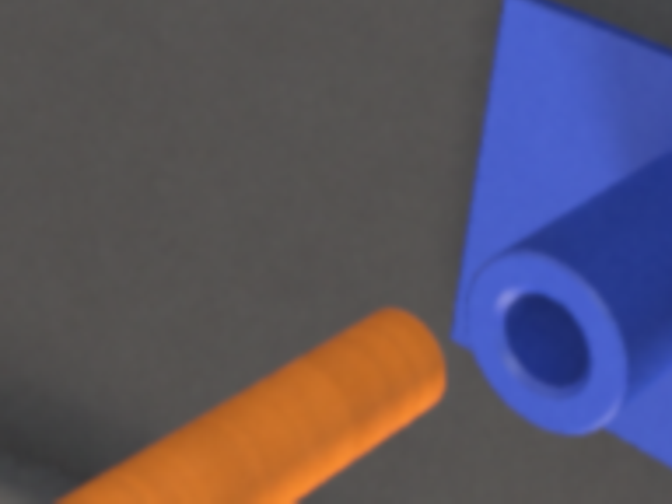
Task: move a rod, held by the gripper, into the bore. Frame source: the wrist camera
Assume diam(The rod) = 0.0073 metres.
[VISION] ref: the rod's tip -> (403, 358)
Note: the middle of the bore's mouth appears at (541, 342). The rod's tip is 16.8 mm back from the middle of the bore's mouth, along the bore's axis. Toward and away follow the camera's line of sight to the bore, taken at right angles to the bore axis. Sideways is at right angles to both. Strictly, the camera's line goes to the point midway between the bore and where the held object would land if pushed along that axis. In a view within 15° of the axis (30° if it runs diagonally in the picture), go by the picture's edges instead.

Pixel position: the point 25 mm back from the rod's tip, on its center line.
(209, 482)
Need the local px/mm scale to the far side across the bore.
9.7
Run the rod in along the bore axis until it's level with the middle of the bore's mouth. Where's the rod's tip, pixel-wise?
(506, 291)
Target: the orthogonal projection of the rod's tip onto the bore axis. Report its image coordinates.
(438, 414)
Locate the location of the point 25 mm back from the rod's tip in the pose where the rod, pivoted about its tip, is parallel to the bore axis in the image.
(209, 482)
